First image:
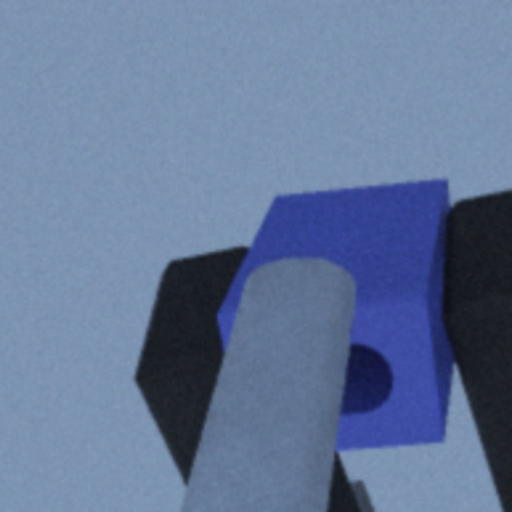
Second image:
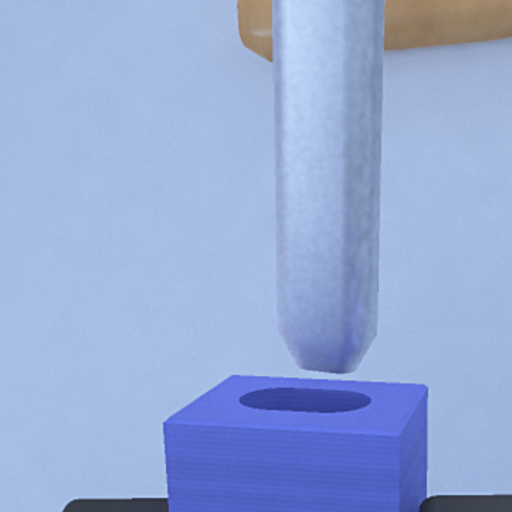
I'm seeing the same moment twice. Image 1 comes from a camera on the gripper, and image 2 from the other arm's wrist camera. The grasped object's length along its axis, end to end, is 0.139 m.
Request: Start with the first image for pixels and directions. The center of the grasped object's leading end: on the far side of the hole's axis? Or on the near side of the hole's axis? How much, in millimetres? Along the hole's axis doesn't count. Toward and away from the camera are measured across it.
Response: 9.9 mm to the near side
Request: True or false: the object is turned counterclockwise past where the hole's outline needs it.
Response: False
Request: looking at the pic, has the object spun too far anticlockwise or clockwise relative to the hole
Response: clockwise
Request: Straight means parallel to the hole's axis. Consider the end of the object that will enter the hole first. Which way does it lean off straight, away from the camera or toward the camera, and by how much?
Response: Toward the camera, 2°
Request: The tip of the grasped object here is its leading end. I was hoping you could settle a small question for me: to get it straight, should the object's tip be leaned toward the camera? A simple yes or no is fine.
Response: No
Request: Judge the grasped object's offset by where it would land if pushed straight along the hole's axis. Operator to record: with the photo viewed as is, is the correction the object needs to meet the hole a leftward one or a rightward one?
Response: Rightward
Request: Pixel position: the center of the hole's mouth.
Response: [331, 381]
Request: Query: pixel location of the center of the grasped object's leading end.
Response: [304, 275]
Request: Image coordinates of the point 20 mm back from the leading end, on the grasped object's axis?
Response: [284, 367]
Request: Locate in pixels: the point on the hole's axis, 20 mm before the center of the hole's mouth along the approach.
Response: [305, 471]
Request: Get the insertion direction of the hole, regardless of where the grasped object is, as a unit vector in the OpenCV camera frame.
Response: [0.09, -0.46, 0.88]
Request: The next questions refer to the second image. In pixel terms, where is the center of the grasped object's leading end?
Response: [327, 367]
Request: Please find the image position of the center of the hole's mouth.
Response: [305, 399]
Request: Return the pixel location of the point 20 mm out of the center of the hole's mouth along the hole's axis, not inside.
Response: [299, 180]
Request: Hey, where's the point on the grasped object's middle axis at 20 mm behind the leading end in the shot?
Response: [327, 174]
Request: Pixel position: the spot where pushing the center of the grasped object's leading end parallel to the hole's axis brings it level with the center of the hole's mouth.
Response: [327, 369]
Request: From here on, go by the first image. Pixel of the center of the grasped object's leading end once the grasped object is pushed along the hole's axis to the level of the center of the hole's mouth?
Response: [304, 274]
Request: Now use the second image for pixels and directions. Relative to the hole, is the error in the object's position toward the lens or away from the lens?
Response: Away from the lens
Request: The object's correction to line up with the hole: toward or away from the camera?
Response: Toward
